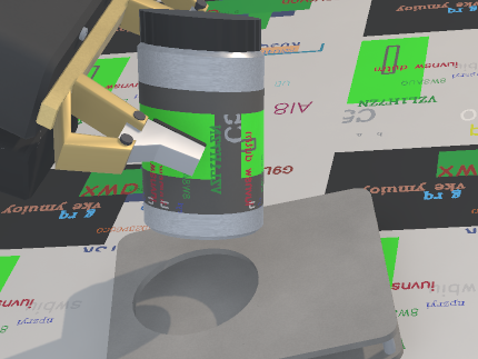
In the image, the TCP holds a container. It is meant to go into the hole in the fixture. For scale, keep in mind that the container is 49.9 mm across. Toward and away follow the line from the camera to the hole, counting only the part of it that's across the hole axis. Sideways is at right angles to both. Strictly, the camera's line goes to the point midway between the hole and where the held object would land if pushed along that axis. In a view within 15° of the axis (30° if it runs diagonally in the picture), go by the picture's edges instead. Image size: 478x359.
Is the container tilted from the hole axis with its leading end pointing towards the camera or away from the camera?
Towards
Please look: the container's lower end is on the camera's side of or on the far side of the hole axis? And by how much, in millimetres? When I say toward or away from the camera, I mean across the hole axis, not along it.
10.4 mm to the far side
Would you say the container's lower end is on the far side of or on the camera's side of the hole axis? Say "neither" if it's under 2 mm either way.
Far side
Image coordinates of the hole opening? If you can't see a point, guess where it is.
(195, 289)
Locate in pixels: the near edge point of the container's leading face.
(217, 239)
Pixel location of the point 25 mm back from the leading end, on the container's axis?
(203, 168)
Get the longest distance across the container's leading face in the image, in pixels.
109
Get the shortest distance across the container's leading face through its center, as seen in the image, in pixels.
26
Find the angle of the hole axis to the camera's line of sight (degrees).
51.6
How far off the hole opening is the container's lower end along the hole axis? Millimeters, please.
23.0 mm
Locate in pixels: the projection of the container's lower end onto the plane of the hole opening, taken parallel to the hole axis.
(220, 265)
